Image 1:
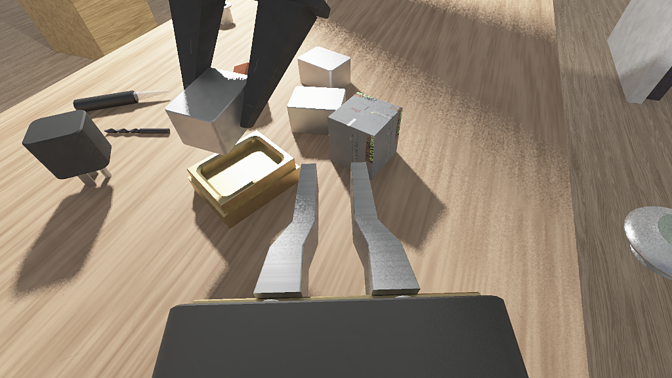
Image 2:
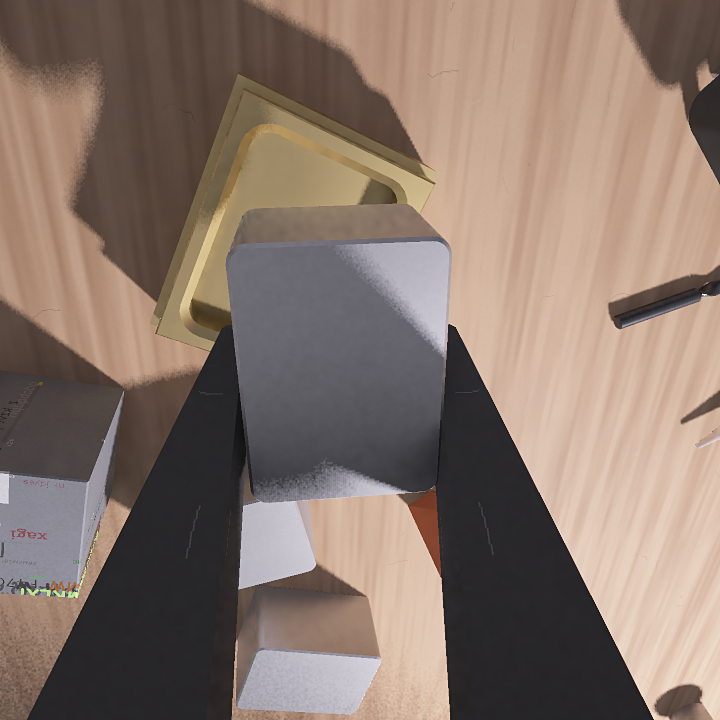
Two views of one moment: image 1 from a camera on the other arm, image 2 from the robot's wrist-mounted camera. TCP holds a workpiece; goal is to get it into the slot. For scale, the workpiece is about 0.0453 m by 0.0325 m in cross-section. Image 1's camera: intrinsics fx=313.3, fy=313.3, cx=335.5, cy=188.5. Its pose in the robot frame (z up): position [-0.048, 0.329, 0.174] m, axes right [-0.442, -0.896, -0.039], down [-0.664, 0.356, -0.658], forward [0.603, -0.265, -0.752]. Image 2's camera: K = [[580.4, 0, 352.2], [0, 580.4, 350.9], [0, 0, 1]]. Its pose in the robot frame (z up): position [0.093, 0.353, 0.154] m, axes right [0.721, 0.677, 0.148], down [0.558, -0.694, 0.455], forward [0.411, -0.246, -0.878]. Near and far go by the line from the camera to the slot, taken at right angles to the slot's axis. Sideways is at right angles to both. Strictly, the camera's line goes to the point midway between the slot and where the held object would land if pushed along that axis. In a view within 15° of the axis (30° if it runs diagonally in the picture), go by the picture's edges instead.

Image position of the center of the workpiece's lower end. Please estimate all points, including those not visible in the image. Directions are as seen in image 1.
(223, 126)
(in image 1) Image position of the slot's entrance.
(240, 163)
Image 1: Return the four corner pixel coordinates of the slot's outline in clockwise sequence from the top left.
(196, 168), (255, 135), (284, 158), (223, 196)
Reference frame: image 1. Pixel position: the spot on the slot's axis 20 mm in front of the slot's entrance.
(232, 141)
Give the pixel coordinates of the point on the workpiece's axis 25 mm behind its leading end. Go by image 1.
(211, 93)
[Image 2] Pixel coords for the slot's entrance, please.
(292, 260)
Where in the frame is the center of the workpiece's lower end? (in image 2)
(333, 321)
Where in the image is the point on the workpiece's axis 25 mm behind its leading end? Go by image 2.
(343, 379)
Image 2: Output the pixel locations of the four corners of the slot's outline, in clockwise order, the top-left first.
(257, 125), (406, 195), (320, 370), (182, 323)
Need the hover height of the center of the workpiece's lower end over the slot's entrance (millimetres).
28 mm
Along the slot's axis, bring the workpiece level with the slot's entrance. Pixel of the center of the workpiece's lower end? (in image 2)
(319, 273)
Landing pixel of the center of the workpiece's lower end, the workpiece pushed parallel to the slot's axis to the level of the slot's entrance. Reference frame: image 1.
(235, 158)
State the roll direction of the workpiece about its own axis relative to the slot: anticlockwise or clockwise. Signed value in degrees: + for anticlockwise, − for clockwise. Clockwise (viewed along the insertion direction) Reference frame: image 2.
26
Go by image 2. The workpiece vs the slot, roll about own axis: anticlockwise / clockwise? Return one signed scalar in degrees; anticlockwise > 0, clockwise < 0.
26
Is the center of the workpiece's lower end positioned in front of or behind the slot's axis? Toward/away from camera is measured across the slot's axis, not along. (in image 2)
behind
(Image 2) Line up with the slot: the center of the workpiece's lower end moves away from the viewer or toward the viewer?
toward
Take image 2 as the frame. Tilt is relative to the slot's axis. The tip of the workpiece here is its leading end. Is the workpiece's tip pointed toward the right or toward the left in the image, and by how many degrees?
Toward the right, 3°
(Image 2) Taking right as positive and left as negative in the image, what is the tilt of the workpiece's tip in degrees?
3°
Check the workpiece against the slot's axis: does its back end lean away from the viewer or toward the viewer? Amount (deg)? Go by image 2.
toward, 3°
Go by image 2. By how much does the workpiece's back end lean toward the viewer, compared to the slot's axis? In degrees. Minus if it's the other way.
3
